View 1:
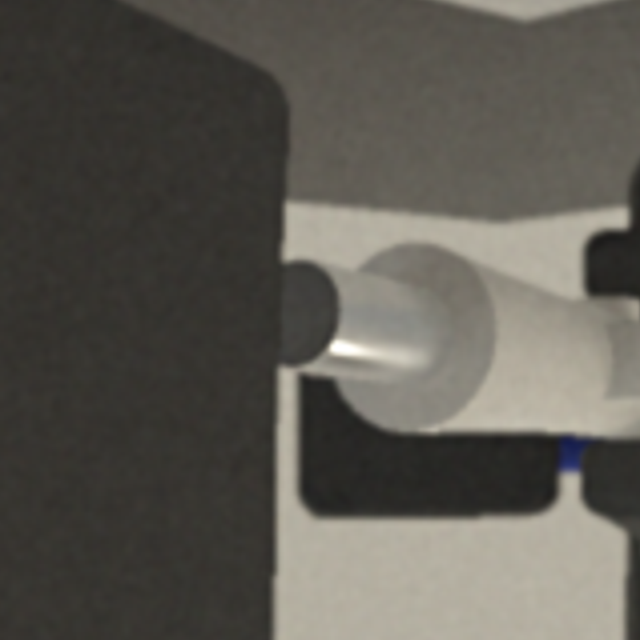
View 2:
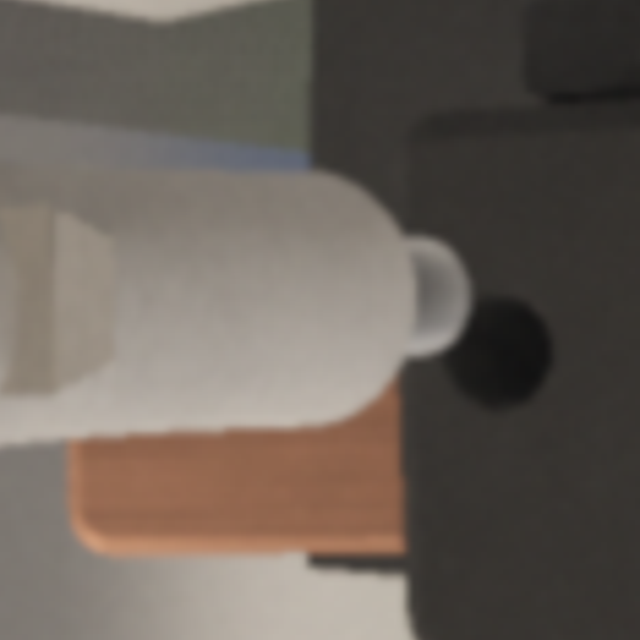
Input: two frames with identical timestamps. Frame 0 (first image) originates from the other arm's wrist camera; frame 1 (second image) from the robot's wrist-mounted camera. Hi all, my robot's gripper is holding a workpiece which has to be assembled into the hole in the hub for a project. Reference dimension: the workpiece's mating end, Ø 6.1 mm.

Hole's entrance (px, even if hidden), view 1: (177, 359)
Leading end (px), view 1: (295, 313)
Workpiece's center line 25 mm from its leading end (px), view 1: (494, 352)
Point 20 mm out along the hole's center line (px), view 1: (378, 390)
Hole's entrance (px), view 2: (498, 351)
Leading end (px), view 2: (417, 296)
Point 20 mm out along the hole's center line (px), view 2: (342, 370)
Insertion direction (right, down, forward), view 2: [0.33, -0.01, 0.94]
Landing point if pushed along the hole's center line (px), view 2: (484, 292)
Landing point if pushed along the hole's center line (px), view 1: (192, 290)
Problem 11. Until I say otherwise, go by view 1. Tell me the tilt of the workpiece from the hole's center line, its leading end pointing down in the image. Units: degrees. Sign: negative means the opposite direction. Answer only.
0.9
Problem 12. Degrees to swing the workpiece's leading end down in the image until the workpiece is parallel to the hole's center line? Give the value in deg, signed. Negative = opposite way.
-0.9
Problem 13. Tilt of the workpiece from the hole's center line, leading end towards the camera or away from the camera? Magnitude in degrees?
0.5° away
